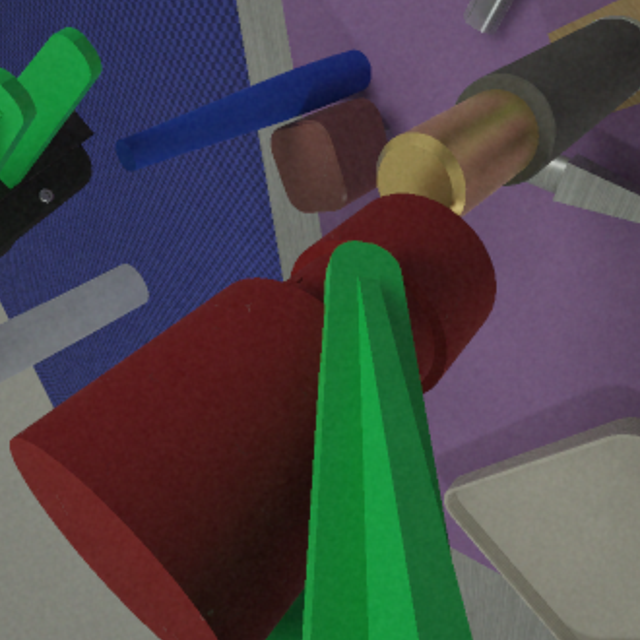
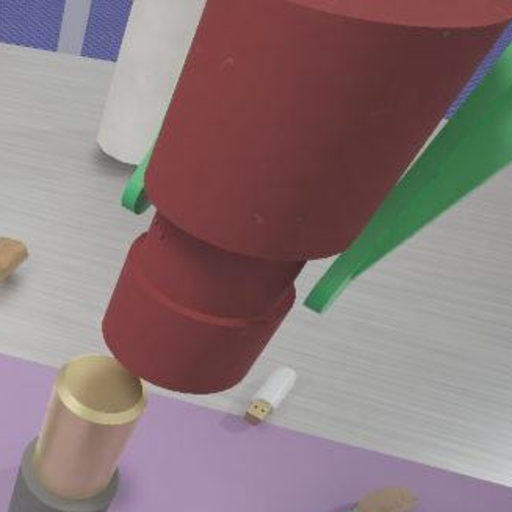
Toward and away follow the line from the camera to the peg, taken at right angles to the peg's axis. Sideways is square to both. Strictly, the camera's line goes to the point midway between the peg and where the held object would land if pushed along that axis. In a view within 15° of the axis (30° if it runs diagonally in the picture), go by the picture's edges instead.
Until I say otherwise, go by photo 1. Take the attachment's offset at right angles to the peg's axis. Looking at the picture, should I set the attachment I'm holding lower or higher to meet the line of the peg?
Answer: higher

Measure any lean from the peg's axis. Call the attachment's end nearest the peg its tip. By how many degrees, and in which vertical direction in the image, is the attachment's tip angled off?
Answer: 3.1° up
